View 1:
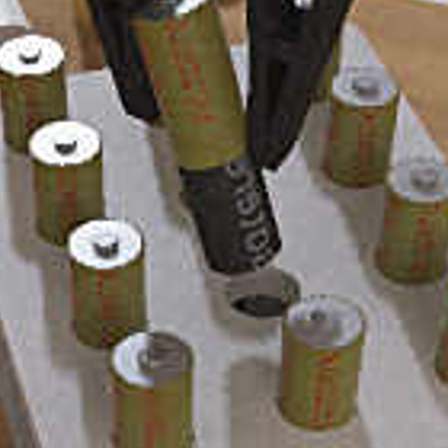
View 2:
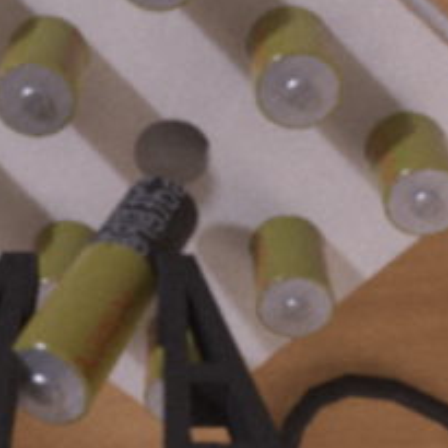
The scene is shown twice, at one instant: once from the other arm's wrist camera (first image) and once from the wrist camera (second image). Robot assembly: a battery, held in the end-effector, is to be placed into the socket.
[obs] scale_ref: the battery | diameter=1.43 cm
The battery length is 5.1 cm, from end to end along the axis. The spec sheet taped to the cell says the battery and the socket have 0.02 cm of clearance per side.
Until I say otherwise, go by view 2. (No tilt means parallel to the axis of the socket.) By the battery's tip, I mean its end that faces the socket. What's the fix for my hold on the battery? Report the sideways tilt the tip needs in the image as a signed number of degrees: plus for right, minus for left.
-18°
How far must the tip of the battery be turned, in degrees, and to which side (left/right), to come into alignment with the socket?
18 degrees, left
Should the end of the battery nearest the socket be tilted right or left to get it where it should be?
left
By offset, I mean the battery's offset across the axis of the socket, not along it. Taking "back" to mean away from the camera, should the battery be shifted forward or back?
forward
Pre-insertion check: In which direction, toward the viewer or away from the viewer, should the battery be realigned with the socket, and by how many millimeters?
Toward the viewer, 5 mm
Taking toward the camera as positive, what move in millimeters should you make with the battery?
5 mm
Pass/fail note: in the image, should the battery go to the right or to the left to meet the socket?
To the right
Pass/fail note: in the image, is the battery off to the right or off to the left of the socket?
Off to the left
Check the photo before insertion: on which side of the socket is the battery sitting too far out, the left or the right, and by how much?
The left, 2 mm
